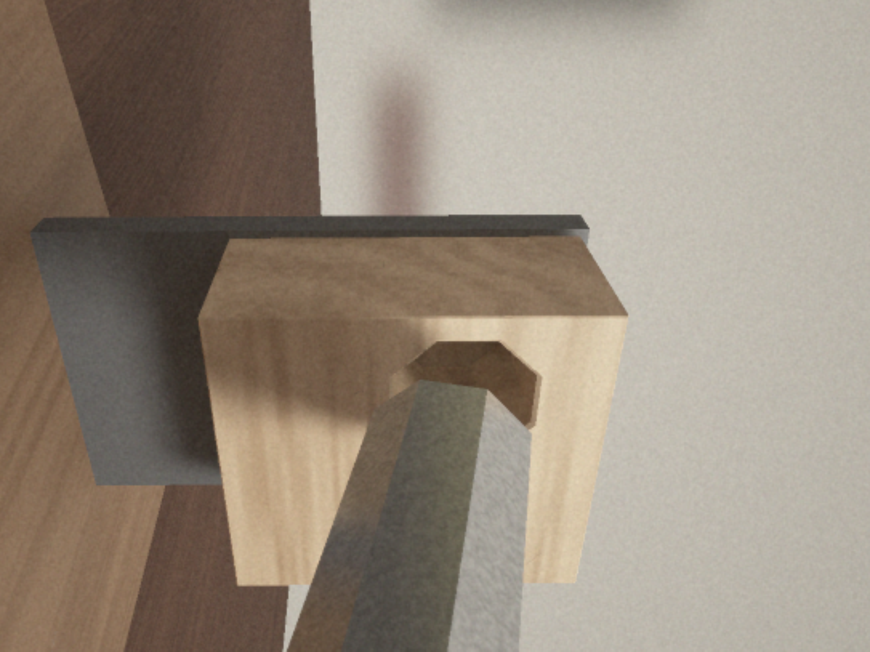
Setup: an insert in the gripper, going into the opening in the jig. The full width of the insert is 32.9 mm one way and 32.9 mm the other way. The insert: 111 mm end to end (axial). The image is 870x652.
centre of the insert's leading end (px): (449, 445)
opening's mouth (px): (464, 402)
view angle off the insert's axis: 43°
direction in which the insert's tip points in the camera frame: [0.23, -0.47, 0.85]
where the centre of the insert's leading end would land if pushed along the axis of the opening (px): (441, 390)
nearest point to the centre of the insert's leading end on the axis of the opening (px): (474, 458)
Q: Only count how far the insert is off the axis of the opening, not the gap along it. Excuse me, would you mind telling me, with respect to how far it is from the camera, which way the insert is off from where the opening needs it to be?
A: Too near the camera
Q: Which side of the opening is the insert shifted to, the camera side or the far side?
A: The camera side, 4.5 mm.
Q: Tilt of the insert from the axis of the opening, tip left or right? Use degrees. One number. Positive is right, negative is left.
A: 14
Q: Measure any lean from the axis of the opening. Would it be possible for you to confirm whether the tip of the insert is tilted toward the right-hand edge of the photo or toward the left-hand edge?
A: It is tilted toward the right-hand edge.
